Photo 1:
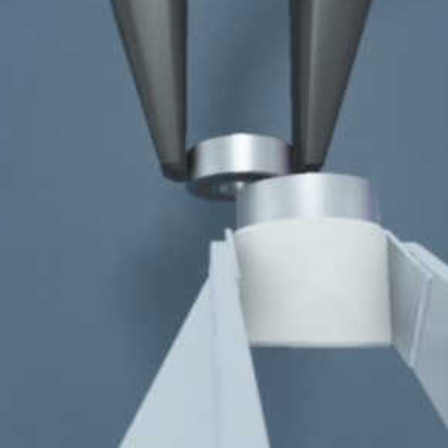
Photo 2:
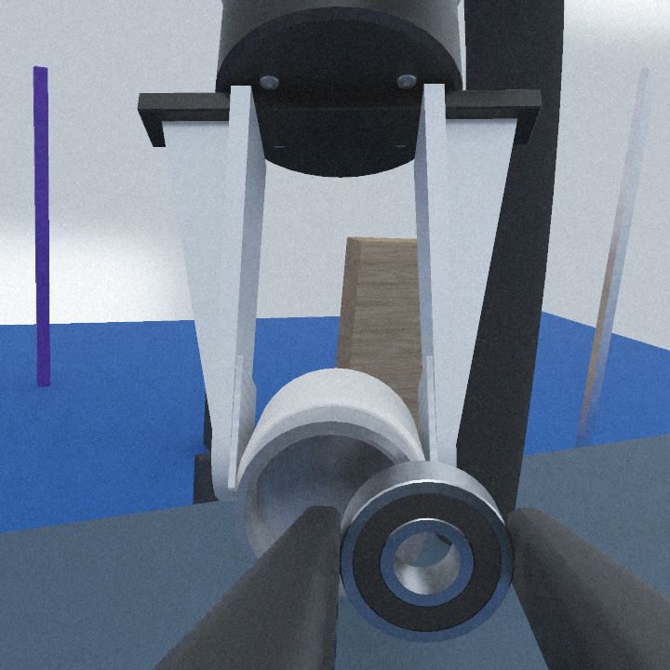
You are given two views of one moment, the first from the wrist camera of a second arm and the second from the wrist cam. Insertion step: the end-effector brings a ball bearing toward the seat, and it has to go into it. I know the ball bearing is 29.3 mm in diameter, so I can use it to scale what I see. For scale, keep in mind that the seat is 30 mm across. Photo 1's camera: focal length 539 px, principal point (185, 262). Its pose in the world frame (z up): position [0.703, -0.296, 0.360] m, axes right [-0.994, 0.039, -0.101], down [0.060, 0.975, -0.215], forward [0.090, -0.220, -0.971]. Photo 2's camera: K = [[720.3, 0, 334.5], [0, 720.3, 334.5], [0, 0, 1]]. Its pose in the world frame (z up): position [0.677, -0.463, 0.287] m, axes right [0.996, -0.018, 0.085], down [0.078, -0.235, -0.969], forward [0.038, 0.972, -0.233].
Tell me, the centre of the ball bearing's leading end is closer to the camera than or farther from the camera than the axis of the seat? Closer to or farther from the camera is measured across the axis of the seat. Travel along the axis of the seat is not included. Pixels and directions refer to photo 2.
farther
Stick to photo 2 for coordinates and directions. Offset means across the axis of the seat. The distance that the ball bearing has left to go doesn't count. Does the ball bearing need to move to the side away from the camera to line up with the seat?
No
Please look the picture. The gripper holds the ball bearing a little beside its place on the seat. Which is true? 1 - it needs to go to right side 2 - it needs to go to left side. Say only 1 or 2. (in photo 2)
2
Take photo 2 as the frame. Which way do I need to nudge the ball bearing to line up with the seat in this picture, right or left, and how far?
Left, 16.1 mm
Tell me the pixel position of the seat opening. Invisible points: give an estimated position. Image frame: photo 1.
(304, 195)
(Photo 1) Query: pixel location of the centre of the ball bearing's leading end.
(240, 188)
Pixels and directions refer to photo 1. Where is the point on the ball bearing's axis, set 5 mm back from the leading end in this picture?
(240, 170)
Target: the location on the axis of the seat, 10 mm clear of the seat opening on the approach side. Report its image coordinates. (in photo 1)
(303, 158)
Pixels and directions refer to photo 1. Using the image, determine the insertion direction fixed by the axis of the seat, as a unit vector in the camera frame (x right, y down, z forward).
[-0.01, 0.99, -0.15]
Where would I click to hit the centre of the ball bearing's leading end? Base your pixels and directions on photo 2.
(421, 538)
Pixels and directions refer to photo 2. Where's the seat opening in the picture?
(331, 515)
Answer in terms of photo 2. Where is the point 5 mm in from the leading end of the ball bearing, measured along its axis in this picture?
(424, 551)
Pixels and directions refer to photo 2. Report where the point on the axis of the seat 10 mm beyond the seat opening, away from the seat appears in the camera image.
(329, 539)
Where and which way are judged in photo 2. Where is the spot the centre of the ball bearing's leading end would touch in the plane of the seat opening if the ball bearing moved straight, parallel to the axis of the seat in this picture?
(420, 531)
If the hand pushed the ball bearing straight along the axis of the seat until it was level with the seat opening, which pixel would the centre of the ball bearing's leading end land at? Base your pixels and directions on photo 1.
(240, 198)
